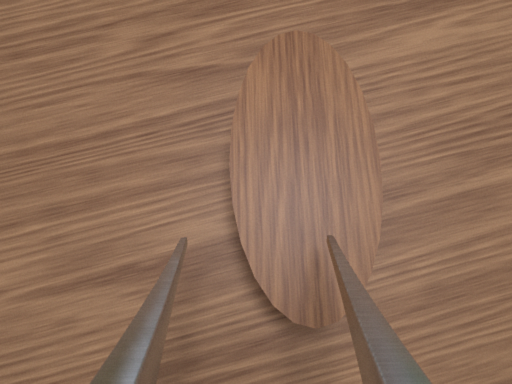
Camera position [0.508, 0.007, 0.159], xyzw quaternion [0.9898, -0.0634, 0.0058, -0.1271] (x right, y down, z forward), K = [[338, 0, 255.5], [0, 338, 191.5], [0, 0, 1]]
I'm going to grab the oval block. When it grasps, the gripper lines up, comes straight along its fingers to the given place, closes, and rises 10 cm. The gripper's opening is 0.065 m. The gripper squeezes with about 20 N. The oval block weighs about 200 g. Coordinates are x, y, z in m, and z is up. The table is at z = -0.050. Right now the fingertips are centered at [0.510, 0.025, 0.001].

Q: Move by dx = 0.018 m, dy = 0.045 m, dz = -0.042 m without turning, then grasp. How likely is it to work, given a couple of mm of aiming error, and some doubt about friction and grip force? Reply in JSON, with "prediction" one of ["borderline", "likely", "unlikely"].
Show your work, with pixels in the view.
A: Open fingertips: [225, 172] and [330, 171]
Their height above the table: 0.010 m
Way in: a finger hits the oval block at [342, 195].
Answer: {"prediction": "unlikely"}
